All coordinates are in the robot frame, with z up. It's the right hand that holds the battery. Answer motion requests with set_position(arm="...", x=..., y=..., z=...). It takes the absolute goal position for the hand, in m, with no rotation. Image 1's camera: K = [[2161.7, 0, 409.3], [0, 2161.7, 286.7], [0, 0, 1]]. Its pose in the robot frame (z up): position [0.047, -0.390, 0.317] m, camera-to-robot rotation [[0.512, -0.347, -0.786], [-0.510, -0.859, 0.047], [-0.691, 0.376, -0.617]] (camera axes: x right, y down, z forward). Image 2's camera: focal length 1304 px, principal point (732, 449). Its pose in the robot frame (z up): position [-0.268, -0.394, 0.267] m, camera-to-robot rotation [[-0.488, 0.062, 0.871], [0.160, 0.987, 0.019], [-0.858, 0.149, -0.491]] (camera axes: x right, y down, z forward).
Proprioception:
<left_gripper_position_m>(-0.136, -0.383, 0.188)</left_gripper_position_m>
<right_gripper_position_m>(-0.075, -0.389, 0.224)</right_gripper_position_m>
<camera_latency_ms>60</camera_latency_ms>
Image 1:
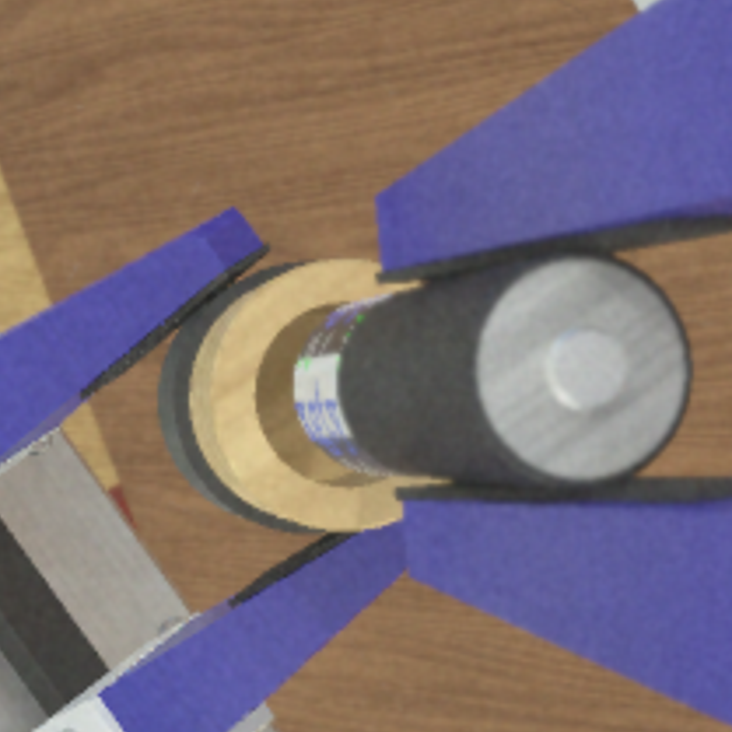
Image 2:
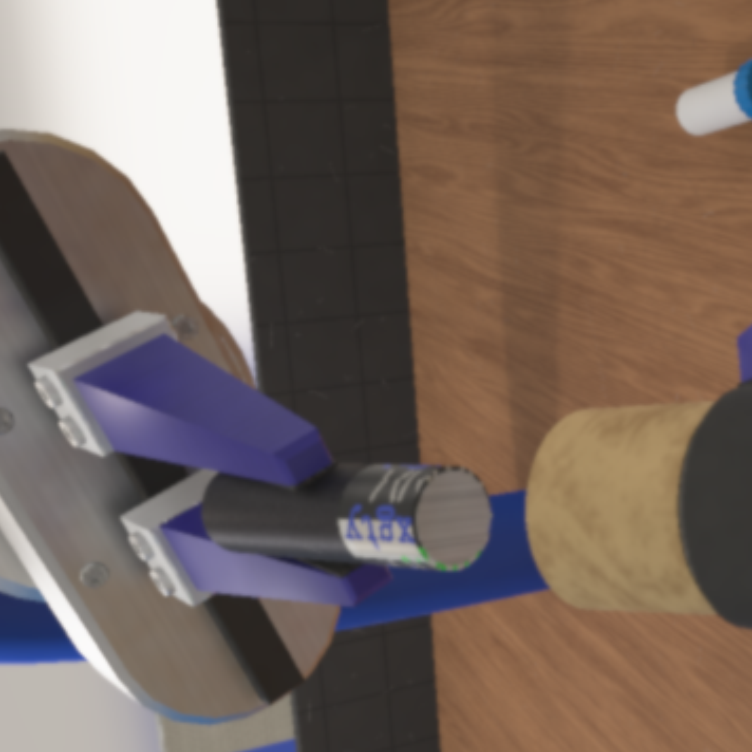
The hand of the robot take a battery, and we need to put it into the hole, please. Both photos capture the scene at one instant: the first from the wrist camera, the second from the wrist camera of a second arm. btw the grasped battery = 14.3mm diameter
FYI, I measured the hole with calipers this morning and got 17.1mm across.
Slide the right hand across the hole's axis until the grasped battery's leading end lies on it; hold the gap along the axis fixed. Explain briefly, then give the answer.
Now at (-0.075, -0.389, 0.224)
Move by (0.000, -0.001, -0.001)
x: -0.075 + 0.000 = -0.075
y: -0.389 - 0.001 = -0.390
z: 0.224 - 0.001 = 0.223
Final answer: set_position(arm="right", x=-0.075, y=-0.390, z=0.223)
